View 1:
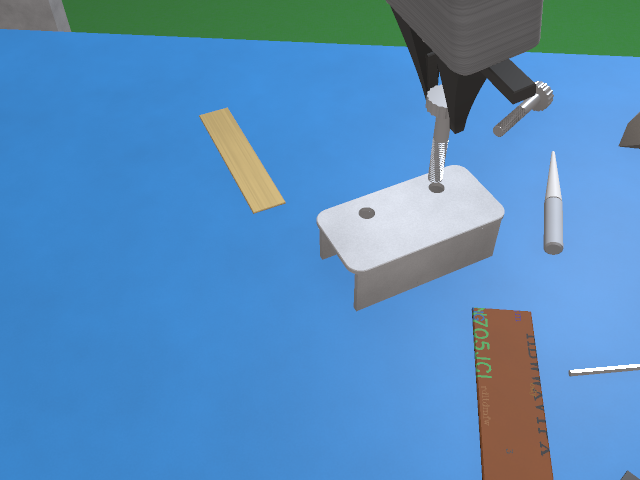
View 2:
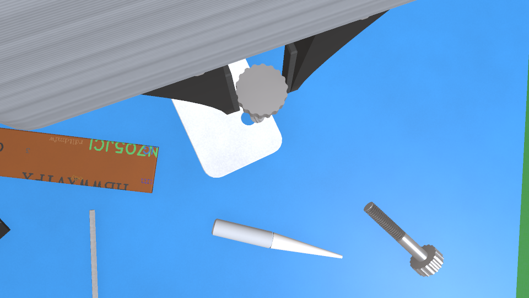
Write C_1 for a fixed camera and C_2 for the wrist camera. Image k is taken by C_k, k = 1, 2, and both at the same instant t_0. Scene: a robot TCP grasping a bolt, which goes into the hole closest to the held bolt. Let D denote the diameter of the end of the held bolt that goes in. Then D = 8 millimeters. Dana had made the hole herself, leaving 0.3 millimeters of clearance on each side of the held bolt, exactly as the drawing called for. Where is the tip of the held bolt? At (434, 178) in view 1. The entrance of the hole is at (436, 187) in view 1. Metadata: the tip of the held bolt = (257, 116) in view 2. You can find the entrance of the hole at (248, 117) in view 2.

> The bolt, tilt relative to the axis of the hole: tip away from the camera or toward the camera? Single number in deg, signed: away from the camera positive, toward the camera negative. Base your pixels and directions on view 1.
0.0
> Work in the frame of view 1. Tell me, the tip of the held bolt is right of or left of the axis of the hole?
Left
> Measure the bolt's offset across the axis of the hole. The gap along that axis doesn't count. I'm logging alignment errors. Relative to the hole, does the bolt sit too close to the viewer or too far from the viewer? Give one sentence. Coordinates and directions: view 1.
It sits too far from the viewer.
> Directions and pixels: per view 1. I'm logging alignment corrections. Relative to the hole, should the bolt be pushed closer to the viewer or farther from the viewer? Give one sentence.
It should be pushed closer to the viewer.
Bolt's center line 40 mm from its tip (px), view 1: (443, 118)
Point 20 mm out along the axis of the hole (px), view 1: (440, 158)
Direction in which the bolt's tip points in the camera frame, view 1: [0.01, 0.68, 0.73]
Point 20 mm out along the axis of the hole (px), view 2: (248, 110)
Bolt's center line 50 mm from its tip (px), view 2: (261, 91)
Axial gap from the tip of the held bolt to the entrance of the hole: 2.3 mm
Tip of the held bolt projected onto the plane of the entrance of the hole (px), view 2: (257, 116)
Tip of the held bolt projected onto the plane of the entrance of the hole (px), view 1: (434, 181)
